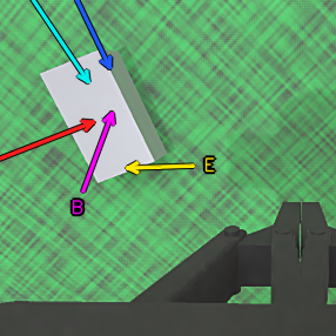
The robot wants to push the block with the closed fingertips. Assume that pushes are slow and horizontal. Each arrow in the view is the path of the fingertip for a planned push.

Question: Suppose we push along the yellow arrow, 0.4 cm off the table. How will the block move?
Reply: It slides, and turns clockwise by about 35° (seen from above).
